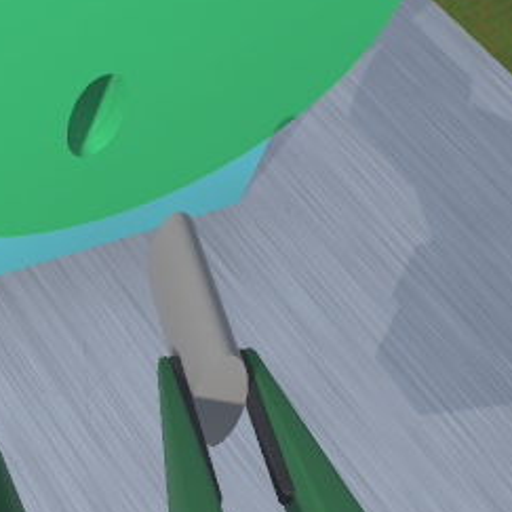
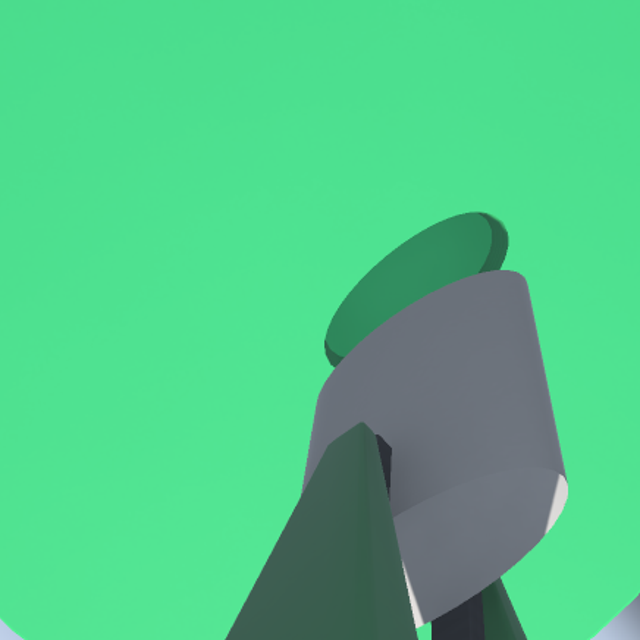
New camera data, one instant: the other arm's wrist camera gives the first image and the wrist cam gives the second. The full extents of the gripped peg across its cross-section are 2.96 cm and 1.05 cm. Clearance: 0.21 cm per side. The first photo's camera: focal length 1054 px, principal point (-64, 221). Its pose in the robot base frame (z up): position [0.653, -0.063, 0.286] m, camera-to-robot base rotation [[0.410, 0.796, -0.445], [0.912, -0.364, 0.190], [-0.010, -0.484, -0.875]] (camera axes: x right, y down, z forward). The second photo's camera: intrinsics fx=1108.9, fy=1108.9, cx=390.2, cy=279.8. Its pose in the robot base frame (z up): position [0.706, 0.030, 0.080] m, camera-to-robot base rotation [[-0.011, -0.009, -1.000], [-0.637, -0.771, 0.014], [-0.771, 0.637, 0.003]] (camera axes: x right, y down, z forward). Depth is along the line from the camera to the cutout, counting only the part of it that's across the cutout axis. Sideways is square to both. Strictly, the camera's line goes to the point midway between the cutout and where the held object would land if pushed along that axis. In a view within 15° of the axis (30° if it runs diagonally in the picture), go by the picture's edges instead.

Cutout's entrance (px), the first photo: (96, 117)
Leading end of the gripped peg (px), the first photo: (172, 260)
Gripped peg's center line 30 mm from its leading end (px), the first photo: (208, 371)
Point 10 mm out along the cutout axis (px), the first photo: (112, 151)
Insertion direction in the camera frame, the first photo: [-0.31, -0.83, 0.46]
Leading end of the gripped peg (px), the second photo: (419, 350)
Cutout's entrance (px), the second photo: (416, 293)
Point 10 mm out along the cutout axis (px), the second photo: (422, 299)
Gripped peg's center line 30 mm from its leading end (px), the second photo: (417, 512)
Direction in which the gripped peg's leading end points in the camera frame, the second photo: [0.03, -0.42, 0.91]
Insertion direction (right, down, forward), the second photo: [-0.06, -0.07, 1.00]
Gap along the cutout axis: 42 mm
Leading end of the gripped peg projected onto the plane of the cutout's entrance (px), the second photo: (396, 312)
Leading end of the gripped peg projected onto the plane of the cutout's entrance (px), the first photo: (97, 107)
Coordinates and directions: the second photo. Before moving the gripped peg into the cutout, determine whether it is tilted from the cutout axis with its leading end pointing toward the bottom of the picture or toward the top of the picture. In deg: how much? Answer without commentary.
Up, 20.8°
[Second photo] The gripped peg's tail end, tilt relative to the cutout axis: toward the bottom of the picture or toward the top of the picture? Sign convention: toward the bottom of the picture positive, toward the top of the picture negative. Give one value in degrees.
20.8
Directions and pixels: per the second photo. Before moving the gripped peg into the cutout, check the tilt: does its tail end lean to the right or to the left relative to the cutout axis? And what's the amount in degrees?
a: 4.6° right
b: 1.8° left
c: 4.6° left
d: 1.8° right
c
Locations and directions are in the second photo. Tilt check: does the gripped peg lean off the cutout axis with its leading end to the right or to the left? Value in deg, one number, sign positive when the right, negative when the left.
4.6
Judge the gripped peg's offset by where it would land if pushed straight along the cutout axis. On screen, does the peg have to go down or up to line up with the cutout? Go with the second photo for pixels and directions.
Up
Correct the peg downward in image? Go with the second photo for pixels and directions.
No
